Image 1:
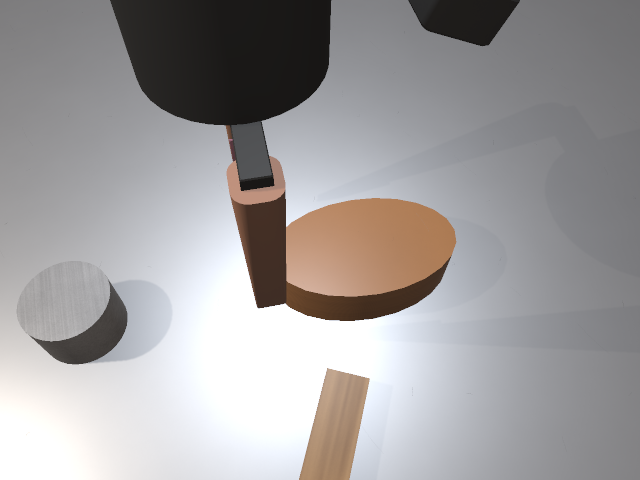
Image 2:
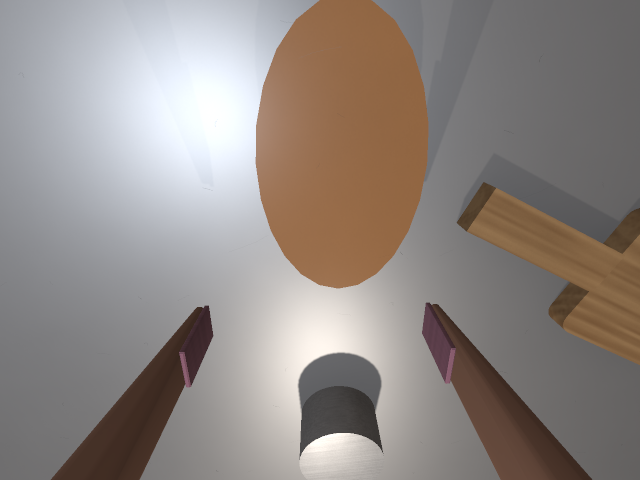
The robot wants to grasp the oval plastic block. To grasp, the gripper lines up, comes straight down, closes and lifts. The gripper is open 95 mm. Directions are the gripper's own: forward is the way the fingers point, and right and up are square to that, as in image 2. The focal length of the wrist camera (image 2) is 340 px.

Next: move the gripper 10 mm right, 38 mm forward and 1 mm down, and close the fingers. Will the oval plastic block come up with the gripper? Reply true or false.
false
